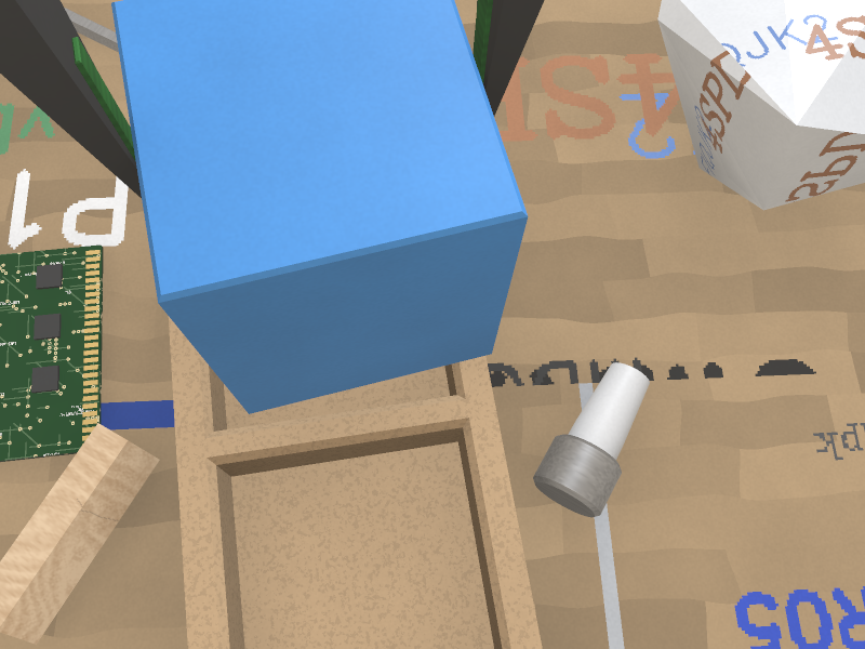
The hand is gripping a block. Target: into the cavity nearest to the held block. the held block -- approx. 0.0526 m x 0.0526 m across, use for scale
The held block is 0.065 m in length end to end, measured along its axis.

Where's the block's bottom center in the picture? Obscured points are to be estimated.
[344, 274]
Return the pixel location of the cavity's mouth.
[321, 297]
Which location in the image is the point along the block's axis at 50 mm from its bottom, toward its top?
[319, 153]
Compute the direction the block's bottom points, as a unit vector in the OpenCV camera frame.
[0.00, 0.35, 0.94]
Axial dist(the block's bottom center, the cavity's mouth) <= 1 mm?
No
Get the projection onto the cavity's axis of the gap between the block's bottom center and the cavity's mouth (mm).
12.5 mm
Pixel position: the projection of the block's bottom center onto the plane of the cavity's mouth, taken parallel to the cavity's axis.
[348, 294]
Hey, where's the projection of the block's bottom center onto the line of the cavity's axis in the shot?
[316, 277]
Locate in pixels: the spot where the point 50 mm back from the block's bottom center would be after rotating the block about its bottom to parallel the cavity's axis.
[325, 157]
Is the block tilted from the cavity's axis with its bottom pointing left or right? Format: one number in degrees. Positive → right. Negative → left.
+0.9
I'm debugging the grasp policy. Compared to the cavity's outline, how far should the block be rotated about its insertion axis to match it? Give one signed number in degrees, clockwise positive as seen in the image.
5.4°
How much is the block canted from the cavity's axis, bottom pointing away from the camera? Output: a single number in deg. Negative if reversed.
-1.1
